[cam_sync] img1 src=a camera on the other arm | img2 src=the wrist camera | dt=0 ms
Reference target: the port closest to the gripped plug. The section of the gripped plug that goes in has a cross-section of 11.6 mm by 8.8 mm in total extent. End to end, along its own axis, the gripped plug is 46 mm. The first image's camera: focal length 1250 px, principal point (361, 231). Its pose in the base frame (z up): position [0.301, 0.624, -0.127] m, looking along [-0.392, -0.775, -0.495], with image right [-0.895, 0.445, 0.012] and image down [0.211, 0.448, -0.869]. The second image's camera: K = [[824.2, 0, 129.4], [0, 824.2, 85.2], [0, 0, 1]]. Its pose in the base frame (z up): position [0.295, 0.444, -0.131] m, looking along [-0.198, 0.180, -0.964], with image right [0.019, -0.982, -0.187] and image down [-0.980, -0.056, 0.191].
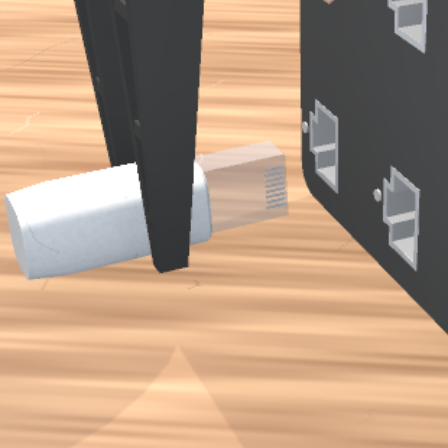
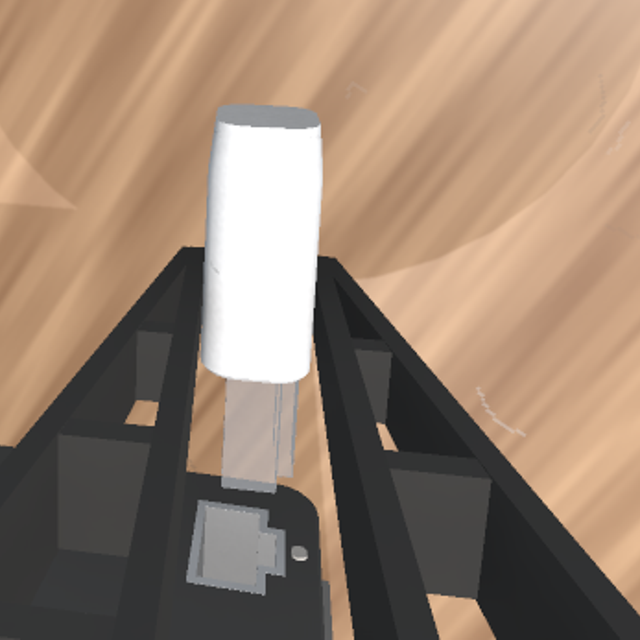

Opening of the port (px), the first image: (326, 146)
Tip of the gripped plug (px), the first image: (279, 177)
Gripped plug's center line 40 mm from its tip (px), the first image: (52, 229)
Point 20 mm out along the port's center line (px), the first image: (218, 168)
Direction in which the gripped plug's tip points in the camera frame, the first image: [0.90, -0.23, 0.38]
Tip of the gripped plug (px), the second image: (248, 462)
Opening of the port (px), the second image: (229, 543)
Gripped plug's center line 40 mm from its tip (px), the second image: (264, 162)
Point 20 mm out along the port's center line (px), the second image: (236, 399)
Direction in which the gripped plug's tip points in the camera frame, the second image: [-0.02, 0.98, 0.18]
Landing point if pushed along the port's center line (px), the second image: (245, 517)
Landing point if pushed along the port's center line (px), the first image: (322, 168)
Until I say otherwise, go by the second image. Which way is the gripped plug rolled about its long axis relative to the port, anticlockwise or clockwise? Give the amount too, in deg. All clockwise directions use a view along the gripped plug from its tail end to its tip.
Anticlockwise, 3 deg
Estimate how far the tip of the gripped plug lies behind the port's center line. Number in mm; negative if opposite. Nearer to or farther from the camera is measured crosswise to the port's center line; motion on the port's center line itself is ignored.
5.0
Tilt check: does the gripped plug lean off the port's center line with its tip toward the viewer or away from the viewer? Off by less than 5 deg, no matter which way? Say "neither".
neither
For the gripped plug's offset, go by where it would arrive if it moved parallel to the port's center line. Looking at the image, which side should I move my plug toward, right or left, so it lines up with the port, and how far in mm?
Left, 1.8 mm
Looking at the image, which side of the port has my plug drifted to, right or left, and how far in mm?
Right, 1.8 mm
